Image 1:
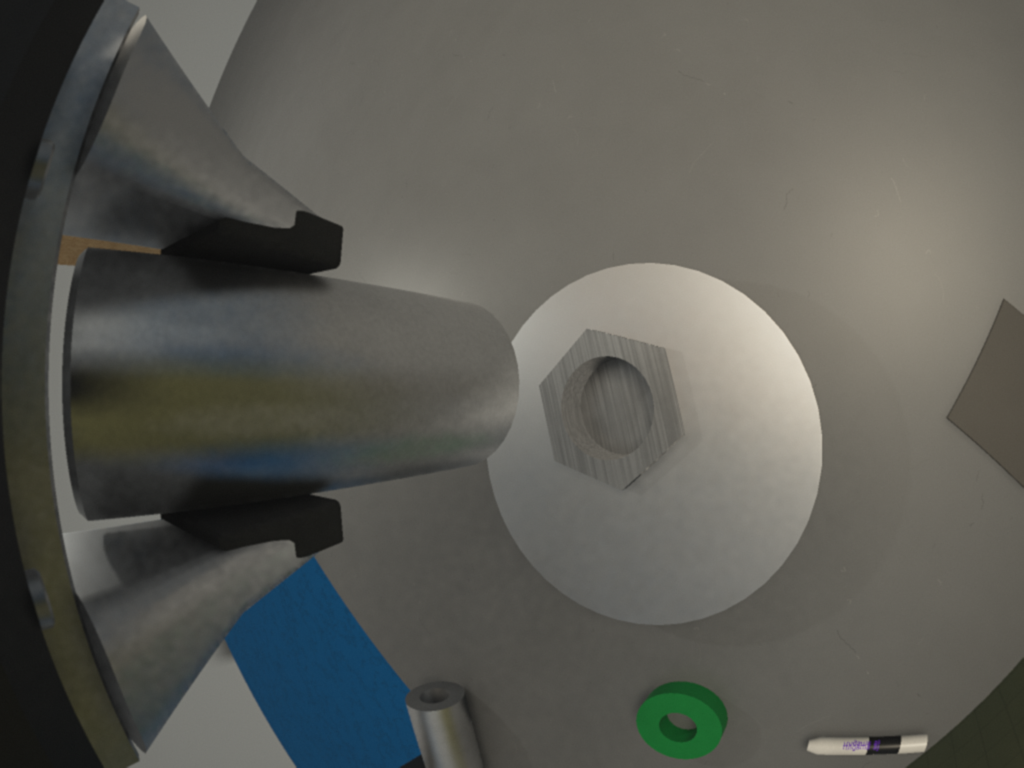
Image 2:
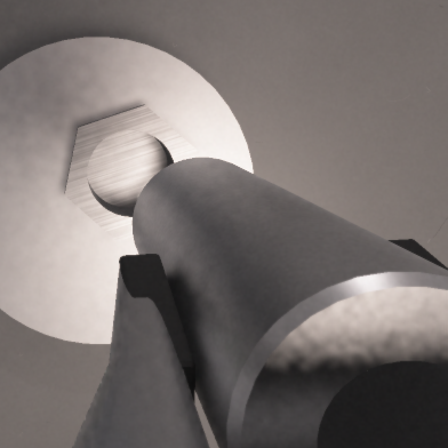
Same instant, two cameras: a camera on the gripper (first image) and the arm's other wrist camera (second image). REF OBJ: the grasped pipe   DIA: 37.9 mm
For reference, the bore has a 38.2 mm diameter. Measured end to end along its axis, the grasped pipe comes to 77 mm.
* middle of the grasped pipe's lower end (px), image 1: (453, 384)
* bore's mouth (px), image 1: (605, 408)
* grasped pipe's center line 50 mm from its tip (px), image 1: (235, 384)
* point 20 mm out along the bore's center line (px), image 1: (578, 411)
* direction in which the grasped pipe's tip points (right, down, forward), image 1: [0.61, 0.00, 0.79]
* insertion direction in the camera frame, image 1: [0.61, 0.00, 0.79]
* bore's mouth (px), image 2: (131, 173)
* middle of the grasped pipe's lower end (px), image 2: (202, 226)
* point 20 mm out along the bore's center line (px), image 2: (138, 183)
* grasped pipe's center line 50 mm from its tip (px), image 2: (289, 319)
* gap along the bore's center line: 76.4 mm
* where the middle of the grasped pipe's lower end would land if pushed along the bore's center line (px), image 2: (151, 171)
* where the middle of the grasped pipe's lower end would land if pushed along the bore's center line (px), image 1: (604, 384)
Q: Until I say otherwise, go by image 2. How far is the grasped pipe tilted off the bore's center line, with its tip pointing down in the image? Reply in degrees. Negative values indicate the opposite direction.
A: 0
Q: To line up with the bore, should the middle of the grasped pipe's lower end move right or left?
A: left
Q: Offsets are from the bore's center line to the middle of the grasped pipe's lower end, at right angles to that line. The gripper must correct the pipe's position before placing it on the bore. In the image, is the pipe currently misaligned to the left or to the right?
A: To the right
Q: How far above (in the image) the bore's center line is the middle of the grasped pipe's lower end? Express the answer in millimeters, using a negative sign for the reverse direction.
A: 1.0
